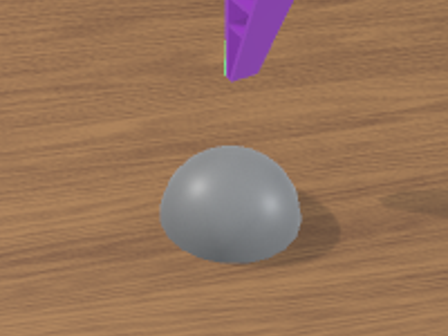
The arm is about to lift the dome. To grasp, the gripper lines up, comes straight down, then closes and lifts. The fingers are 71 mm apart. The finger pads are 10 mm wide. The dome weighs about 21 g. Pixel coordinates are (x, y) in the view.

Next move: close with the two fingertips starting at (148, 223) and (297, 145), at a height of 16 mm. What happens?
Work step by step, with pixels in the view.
Way in: clear.
The fingers overlap it by 9 mm from their tips.
They meet a corner or a slope.
That's too steep for friction to hold.
Answer: It slips out of the fingers as they lift.
